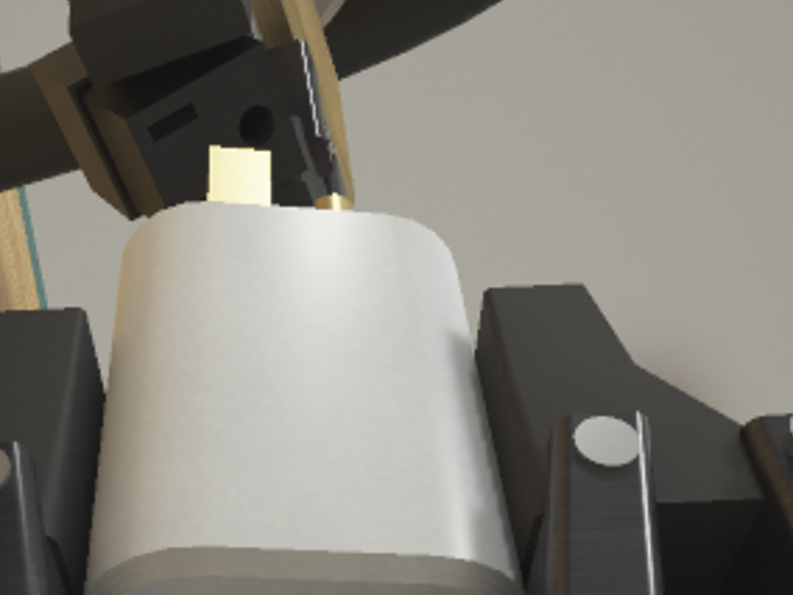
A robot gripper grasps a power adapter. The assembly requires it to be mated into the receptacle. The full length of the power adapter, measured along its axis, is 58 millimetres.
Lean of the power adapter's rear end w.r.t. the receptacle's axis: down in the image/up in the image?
Down

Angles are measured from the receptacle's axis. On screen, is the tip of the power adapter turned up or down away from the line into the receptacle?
up

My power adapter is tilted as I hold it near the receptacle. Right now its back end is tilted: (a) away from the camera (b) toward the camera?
b

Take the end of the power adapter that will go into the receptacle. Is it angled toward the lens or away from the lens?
Away from the lens

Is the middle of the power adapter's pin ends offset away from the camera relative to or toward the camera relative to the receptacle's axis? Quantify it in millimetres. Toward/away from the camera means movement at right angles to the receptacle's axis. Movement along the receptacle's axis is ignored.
Toward, 7 mm

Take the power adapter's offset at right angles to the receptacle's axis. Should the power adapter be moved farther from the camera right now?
Yes

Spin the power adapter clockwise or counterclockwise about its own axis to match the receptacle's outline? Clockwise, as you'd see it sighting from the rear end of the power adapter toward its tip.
Counterclockwise

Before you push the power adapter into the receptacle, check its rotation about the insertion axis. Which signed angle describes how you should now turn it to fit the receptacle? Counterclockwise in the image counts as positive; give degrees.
+23.0°

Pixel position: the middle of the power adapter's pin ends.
(280, 205)

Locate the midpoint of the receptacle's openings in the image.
(222, 146)

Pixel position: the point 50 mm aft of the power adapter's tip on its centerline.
(297, 576)

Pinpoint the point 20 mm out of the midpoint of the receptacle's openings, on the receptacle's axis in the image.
(290, 184)

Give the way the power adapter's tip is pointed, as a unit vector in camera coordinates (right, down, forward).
[-0.03, -0.76, 0.65]

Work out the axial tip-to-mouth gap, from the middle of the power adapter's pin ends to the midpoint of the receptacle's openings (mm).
32 mm

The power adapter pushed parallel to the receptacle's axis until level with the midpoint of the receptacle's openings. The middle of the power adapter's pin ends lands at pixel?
(169, 140)
